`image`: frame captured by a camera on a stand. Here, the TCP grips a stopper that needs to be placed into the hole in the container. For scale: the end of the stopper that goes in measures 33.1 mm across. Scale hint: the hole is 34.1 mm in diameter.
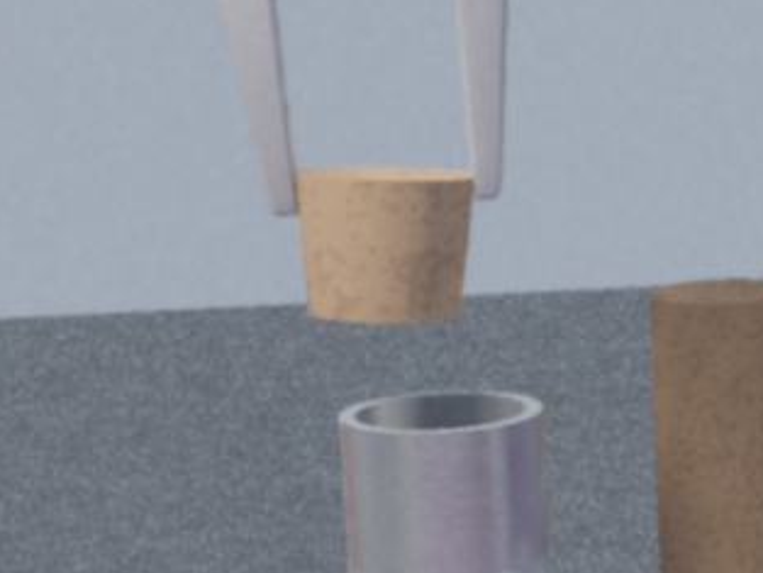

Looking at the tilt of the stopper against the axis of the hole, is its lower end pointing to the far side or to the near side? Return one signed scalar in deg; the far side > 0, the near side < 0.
-3

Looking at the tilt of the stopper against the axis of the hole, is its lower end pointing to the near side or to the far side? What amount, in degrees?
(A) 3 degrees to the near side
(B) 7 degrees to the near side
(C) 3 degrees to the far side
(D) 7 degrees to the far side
A

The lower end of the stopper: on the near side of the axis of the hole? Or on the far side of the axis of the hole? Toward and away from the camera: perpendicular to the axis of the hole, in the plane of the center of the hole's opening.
far side

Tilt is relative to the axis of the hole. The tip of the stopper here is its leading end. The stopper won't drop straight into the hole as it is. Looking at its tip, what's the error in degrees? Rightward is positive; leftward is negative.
-4°

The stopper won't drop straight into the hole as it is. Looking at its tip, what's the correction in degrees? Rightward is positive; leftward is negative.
+4°
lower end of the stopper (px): (384, 313)
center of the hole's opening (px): (440, 411)
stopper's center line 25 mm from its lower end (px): (385, 187)
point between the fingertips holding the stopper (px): (387, 205)
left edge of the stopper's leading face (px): (308, 312)
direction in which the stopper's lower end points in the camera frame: [-0.03, 0.98, 0.20]
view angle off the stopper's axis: 83 degrees
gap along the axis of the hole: 17.1 mm
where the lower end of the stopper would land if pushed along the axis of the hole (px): (389, 397)
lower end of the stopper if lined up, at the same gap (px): (435, 325)
